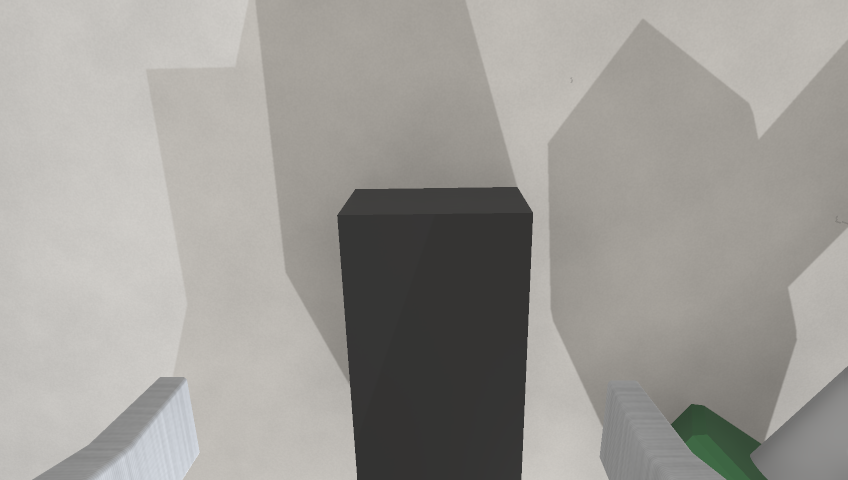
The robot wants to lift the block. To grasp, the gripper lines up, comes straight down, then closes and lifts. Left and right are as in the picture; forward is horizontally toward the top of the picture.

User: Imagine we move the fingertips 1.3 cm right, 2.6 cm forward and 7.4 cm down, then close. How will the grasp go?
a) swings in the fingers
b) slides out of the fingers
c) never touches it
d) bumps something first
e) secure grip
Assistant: e

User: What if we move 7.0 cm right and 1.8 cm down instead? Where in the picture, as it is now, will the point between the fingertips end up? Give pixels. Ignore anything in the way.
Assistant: [691, 377]

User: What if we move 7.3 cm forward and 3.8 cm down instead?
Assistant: [403, 61]

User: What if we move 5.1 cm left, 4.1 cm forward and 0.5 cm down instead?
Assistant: [141, 227]
